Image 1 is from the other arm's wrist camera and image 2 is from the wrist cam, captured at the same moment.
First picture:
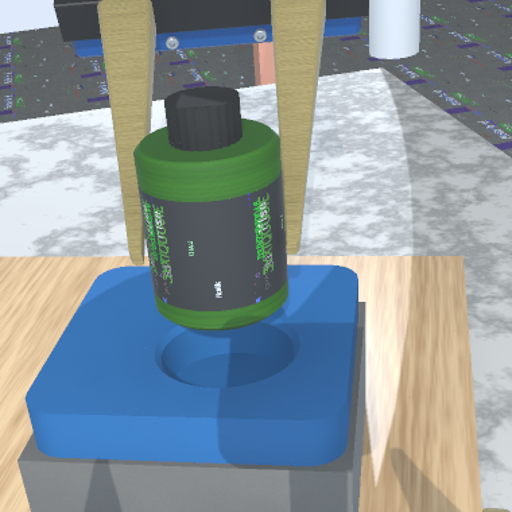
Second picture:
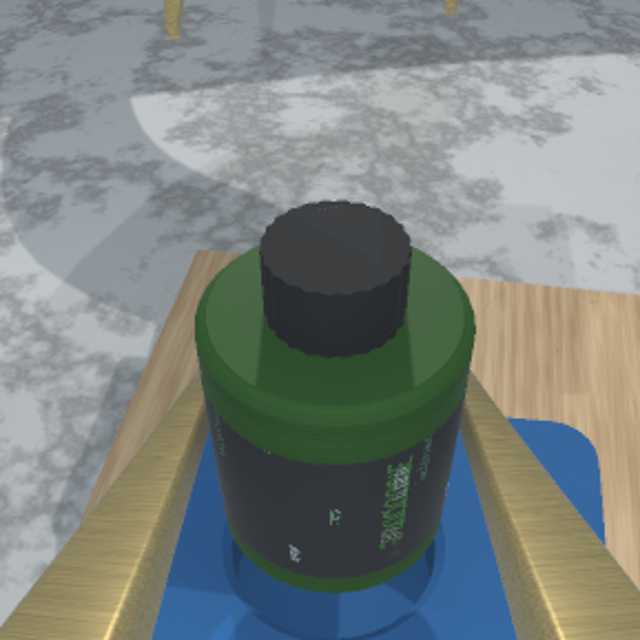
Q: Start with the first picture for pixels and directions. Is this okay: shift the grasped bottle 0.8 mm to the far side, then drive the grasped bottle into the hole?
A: No. That move goes the wrong way. Move the grasped bottle 0.8 mm to the near side. Then guide it straight in.
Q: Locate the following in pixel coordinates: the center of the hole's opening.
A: (226,347)
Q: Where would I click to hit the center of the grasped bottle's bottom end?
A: (222,300)
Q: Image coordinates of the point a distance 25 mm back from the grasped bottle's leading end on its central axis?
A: (215,228)
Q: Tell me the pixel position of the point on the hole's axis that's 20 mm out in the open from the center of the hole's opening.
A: (221,293)
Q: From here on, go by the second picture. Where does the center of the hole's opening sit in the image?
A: (333,542)
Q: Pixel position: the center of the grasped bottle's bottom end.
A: (333,502)
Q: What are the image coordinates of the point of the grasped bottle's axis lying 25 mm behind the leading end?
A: (334,424)
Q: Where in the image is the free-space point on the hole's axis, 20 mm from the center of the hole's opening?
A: (333,491)
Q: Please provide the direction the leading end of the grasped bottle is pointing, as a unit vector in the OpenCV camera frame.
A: [0.00, 0.77, 0.64]
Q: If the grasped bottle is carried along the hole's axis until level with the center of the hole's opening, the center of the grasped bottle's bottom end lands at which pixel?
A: (333,545)
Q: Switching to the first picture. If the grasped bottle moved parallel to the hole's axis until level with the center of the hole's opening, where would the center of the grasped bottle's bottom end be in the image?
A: (227,346)
